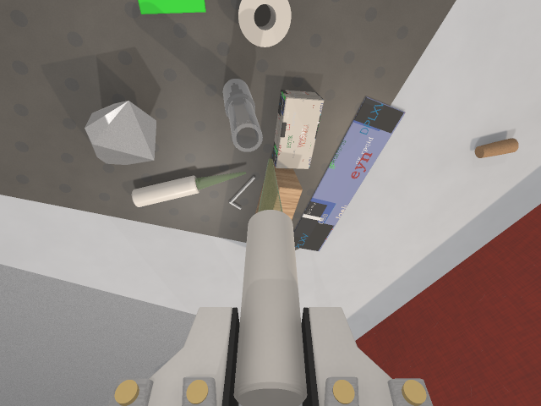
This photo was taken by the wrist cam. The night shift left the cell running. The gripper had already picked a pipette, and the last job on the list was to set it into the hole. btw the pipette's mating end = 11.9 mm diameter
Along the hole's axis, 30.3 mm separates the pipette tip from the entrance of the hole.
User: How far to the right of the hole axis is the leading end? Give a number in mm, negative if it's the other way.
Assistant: 9
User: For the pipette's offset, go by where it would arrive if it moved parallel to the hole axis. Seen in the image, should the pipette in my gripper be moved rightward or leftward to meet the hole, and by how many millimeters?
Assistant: Leftward, 9 mm
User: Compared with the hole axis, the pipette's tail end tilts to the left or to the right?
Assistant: left
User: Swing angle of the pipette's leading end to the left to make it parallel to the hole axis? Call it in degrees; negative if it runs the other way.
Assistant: 10
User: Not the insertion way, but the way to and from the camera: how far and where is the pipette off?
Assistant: 2 mm too far from the camera
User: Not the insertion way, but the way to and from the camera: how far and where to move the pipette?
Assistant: 2 mm closer to the camera
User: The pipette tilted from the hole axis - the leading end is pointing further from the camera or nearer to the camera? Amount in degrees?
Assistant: 1° nearer
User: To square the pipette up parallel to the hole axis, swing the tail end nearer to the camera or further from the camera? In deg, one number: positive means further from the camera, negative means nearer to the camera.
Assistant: -1
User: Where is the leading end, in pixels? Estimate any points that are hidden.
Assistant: (270, 160)
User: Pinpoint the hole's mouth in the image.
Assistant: (247, 138)
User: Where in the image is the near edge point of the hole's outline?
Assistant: (244, 127)
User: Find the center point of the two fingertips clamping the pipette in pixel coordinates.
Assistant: (270, 328)
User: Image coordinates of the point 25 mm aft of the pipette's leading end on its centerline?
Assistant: (270, 188)
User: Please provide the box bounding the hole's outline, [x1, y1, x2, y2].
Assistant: [236, 127, 258, 148]
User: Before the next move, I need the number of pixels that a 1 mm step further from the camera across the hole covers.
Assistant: 1.5
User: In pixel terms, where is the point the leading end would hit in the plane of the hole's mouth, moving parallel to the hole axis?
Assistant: (262, 137)
